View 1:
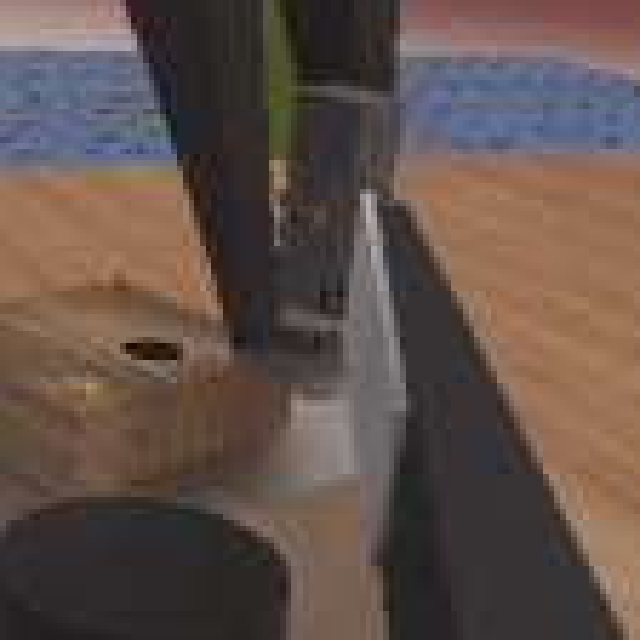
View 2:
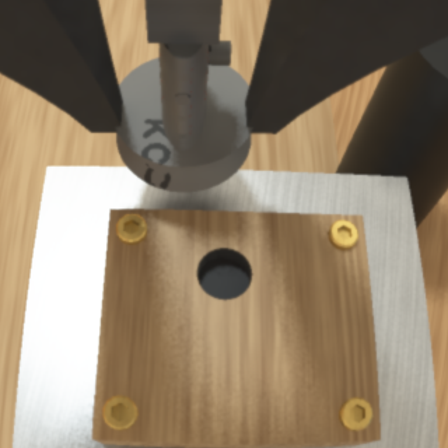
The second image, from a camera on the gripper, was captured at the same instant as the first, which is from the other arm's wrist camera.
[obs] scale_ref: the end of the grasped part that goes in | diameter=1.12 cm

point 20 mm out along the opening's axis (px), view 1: (163, 248)
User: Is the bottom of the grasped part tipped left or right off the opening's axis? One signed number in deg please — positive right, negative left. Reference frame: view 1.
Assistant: -0.3
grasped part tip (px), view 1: (309, 388)
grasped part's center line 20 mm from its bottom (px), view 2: (184, 94)
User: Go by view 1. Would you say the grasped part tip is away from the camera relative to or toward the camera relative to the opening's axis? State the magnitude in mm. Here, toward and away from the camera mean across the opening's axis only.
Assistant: 12 mm toward
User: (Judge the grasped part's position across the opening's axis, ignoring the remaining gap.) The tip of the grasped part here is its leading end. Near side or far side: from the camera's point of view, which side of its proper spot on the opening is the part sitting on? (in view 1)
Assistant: Near side
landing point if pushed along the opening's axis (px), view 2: (183, 150)
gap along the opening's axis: 1 mm
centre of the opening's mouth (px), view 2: (224, 273)
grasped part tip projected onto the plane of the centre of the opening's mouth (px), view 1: (308, 393)
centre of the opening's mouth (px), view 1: (152, 350)
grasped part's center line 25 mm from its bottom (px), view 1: (328, 255)
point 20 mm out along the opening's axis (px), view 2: (232, 233)
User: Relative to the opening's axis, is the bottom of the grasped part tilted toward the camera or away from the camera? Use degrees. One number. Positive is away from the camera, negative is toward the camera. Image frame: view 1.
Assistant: +0.2
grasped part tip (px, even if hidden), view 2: (183, 148)
